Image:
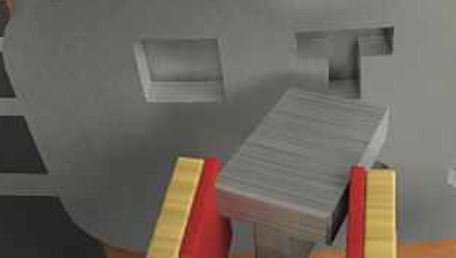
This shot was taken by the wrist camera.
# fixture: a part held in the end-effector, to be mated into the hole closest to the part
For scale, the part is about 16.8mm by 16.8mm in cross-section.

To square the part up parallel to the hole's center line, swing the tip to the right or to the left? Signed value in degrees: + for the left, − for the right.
21.5
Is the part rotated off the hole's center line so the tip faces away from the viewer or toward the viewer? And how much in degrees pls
15.9° away
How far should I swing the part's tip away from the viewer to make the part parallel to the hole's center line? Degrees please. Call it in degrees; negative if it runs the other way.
-15.9
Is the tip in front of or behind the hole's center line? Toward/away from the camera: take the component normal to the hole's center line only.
behind
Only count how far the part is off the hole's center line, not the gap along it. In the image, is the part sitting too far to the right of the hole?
No
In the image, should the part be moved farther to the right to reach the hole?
Yes
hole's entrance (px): [344, 66]
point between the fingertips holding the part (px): [288, 201]
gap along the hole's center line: 15.3 mm
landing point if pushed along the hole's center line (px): [332, 77]
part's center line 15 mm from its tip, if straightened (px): [345, 208]
